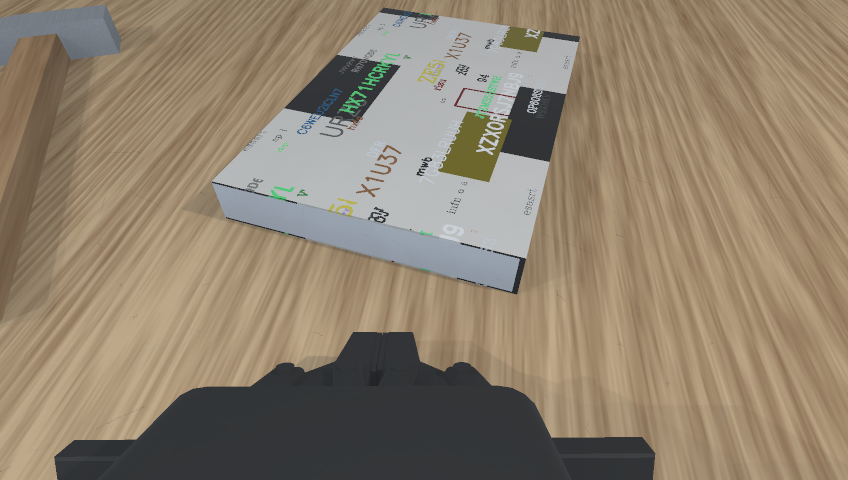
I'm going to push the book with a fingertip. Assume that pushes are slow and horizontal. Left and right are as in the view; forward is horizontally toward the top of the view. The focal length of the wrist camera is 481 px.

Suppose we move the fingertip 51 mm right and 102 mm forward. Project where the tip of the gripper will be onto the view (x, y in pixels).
(506, 158)

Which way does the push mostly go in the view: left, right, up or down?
up

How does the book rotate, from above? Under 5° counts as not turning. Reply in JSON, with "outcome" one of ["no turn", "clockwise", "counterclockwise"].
{"outcome": "counterclockwise"}

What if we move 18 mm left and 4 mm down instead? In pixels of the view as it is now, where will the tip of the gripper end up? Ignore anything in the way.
(327, 361)
